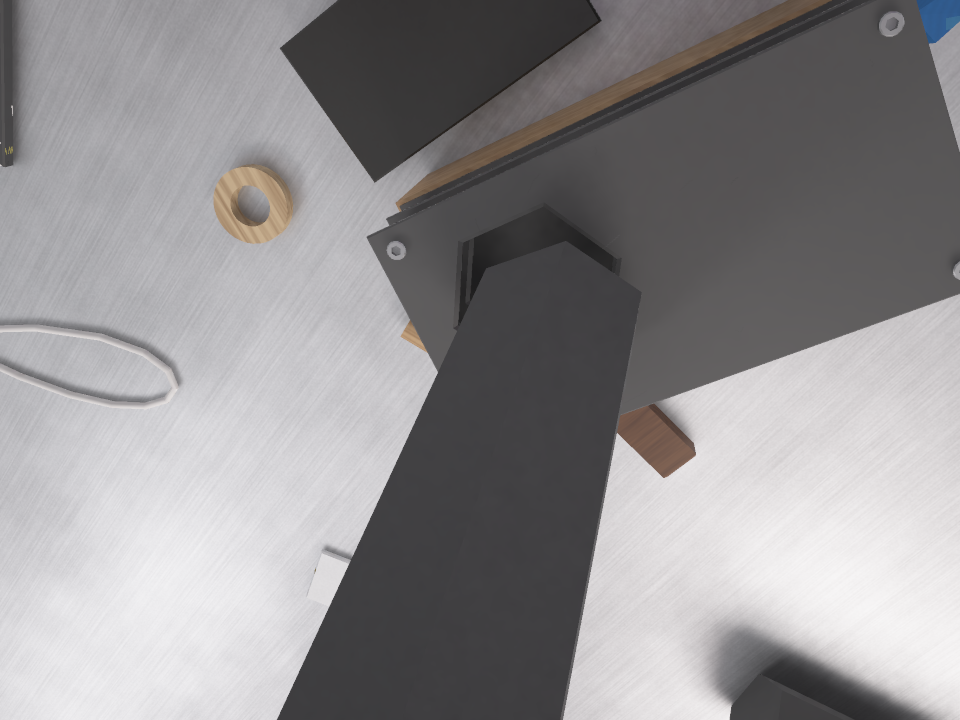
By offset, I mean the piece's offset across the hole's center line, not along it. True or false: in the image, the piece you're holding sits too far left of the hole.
False

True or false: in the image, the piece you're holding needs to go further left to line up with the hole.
True

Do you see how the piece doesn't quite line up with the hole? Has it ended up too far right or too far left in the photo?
It's ended up too far right.

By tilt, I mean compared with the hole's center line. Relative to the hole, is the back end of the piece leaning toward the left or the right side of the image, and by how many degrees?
Toward the left side, 4 degrees

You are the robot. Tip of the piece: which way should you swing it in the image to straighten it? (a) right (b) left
b

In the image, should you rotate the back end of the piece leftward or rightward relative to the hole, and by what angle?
Rightward, 4°

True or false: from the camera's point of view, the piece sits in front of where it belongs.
False

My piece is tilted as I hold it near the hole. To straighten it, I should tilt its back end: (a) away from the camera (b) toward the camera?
b

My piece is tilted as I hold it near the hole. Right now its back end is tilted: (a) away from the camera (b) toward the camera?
a

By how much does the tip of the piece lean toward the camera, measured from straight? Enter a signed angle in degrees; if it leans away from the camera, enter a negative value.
17°
